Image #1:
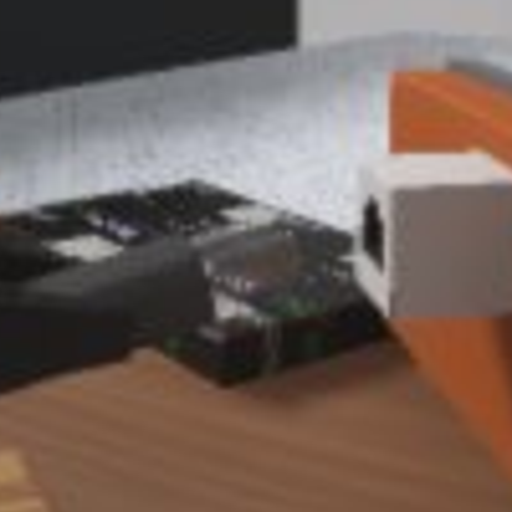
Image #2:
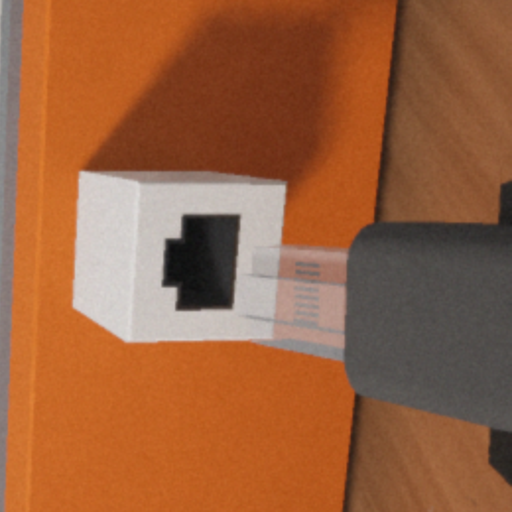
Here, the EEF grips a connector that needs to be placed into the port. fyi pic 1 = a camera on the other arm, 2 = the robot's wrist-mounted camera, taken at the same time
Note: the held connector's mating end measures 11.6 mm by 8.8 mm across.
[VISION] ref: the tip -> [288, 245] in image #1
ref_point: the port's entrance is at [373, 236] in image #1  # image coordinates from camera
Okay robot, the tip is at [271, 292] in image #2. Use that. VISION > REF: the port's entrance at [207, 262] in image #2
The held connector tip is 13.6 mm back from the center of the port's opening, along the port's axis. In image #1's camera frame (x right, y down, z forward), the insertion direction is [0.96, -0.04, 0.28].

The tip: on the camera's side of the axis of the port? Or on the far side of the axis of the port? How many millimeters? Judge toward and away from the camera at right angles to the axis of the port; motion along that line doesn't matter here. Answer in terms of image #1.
1.7 mm to the far side

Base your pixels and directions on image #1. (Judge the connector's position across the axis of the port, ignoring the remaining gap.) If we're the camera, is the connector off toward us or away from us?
away from us

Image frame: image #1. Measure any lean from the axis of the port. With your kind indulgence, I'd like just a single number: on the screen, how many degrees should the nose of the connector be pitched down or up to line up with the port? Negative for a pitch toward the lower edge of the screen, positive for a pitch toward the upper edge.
-15°

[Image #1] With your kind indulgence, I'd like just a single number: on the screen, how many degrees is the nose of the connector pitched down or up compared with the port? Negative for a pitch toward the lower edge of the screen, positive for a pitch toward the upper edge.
+15°

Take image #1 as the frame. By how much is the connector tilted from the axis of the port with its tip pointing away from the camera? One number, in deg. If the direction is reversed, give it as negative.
1

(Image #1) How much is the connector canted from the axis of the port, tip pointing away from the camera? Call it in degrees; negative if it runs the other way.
1
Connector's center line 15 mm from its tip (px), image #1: [200, 275]
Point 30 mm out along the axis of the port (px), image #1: [187, 246]
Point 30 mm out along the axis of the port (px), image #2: [354, 312]
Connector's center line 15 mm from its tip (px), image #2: [384, 307]
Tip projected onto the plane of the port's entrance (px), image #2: [214, 272]
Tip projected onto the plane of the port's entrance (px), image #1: [370, 240]

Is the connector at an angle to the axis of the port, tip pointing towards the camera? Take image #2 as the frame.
Yes
